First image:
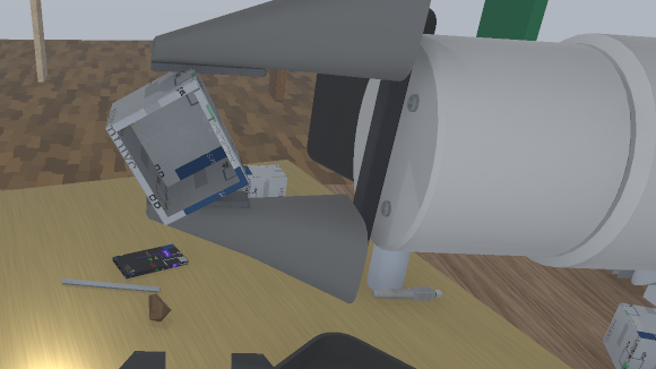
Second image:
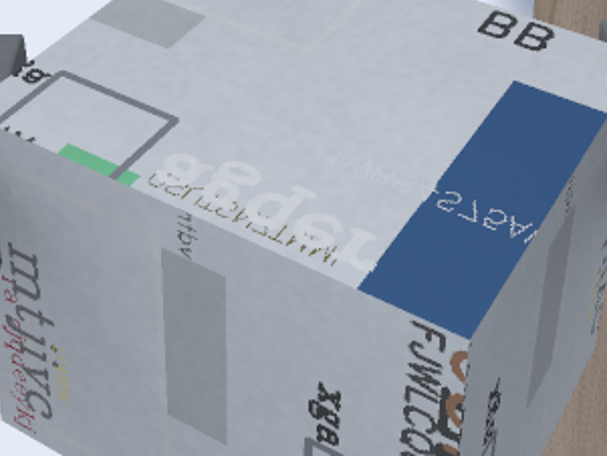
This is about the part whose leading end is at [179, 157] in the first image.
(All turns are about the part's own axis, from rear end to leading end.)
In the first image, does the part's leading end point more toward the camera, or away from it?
Toward
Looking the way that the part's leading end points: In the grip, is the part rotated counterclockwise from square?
No
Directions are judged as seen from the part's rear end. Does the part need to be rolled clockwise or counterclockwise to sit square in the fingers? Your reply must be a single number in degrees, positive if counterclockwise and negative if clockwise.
31
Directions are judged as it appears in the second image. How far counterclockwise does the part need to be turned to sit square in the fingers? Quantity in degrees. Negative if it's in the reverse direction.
31
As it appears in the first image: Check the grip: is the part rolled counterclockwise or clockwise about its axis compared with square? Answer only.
Counterclockwise
